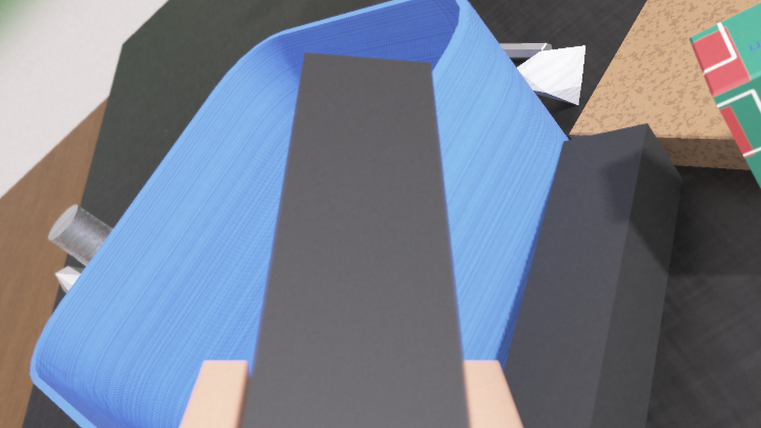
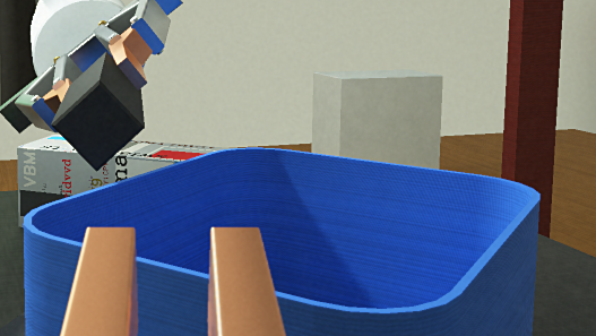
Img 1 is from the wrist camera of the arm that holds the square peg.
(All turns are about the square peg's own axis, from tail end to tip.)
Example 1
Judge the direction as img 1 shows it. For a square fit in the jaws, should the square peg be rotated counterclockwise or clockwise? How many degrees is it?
4° counterclockwise
